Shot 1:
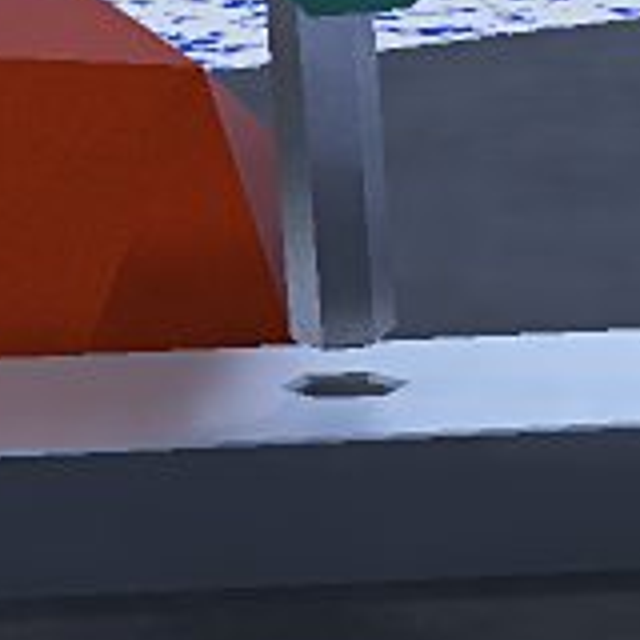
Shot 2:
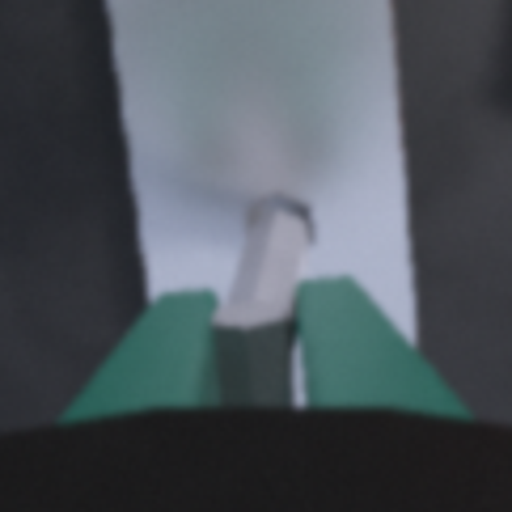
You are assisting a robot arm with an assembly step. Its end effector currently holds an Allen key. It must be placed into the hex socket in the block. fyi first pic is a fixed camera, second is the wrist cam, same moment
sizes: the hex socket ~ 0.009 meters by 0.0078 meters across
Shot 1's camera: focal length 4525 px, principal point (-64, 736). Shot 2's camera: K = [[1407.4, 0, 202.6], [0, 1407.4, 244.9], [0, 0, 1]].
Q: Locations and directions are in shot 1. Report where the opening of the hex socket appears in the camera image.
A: (344, 385)
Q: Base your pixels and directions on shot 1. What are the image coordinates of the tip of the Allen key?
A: (343, 337)
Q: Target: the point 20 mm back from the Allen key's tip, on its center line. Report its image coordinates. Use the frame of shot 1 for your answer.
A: (325, 84)
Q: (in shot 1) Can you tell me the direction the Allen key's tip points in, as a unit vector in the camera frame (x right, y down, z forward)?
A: [0.10, 0.93, 0.36]
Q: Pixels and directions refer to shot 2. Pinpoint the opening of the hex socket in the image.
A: (279, 229)
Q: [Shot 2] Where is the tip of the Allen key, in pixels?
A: (280, 238)
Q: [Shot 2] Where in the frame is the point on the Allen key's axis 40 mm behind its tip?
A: (254, 351)
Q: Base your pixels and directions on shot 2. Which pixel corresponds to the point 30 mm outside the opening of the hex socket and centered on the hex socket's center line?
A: (285, 320)
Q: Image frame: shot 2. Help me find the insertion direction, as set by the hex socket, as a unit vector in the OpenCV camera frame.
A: [0.03, -0.33, 0.94]
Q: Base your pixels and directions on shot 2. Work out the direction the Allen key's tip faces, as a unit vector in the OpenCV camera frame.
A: [0.12, -0.28, 0.95]
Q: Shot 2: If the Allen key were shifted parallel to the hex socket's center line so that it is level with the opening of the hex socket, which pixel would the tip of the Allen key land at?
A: (279, 229)
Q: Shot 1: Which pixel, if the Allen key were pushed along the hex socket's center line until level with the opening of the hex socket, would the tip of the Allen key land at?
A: (344, 385)
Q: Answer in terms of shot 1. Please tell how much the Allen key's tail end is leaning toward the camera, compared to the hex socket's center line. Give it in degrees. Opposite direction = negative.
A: 5
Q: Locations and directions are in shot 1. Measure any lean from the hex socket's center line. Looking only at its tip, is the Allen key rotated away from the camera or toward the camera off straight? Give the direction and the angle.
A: Away from the camera, 5°
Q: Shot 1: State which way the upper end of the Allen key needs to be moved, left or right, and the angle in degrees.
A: Right, 3 degrees
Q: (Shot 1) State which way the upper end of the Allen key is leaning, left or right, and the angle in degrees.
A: Left, 3 degrees
